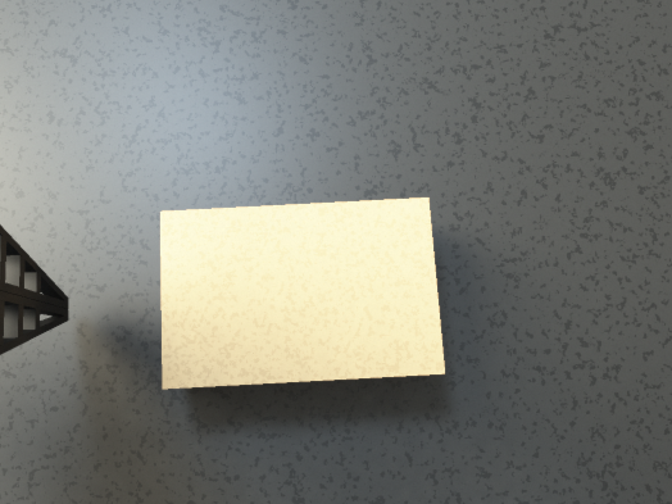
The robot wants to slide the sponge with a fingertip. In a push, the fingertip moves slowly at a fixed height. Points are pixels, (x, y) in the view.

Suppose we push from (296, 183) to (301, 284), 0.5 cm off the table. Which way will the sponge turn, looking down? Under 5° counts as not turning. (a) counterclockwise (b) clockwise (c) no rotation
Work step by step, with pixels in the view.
In the view, it goes mostly down.
The center of mass is at (299, 296).
The push's line passes through the center of mass.
Pushing down, through the center of mass, slides it with almost no turn.
Answer: c
